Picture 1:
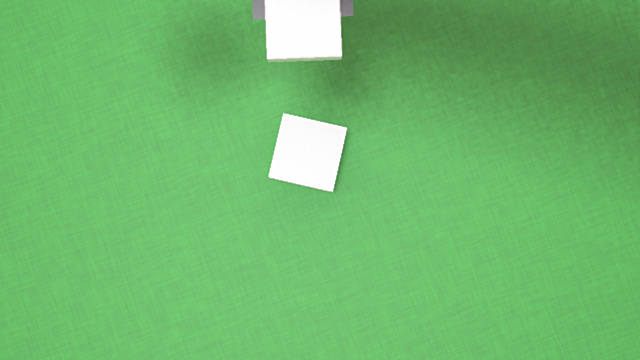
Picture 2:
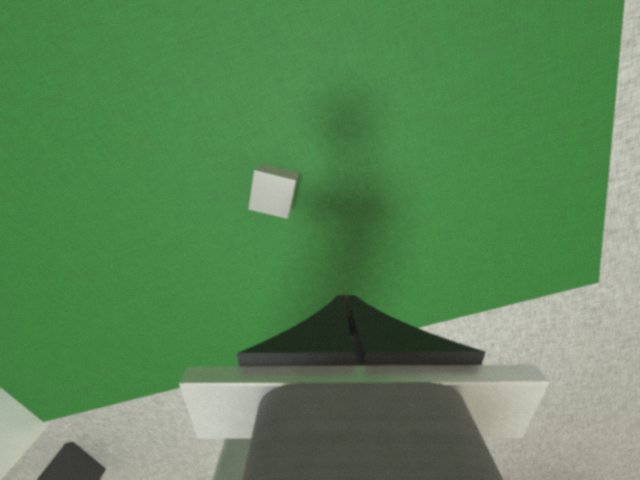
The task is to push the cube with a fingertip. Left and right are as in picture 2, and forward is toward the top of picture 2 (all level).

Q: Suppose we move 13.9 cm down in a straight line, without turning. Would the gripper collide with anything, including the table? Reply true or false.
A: false
